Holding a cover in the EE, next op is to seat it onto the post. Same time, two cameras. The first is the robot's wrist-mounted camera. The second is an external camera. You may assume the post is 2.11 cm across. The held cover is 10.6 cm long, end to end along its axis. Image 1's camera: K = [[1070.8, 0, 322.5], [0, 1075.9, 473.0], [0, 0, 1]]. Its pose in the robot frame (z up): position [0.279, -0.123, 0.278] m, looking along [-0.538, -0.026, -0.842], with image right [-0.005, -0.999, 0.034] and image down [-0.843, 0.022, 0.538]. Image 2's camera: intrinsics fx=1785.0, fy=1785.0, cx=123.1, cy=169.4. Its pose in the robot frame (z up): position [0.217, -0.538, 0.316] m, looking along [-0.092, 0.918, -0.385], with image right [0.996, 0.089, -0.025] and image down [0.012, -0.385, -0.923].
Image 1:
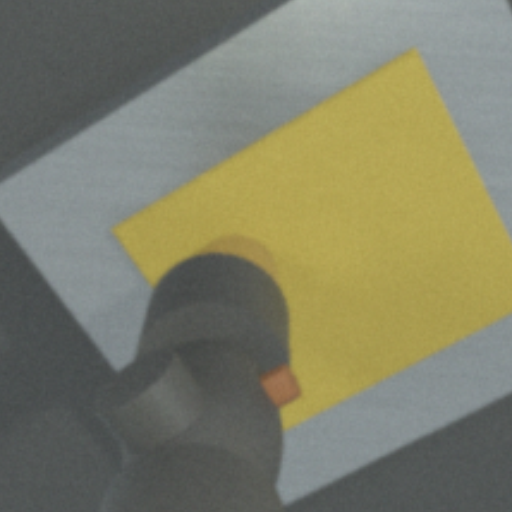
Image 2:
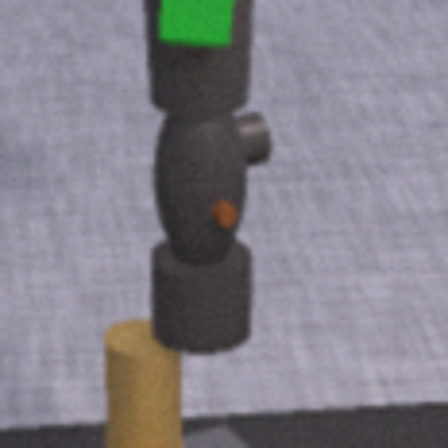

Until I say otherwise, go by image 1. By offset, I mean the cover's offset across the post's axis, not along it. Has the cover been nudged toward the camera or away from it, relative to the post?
Toward it
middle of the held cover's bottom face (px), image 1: [218, 319]
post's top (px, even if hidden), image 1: [225, 390]
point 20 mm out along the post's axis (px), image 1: [220, 442]
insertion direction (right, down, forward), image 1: [-0.03, -0.54, 0.84]
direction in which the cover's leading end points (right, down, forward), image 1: [-0.03, -0.54, 0.84]
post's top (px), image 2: [142, 336]
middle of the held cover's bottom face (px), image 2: [201, 331]
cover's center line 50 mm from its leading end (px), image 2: [200, 161]
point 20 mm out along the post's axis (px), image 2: [140, 269]
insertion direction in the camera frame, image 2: [0.02, 0.92, 0.38]
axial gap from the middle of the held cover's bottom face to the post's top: 1.5 mm
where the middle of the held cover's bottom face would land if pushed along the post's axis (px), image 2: [201, 336]
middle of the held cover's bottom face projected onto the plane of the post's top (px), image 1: [219, 316]
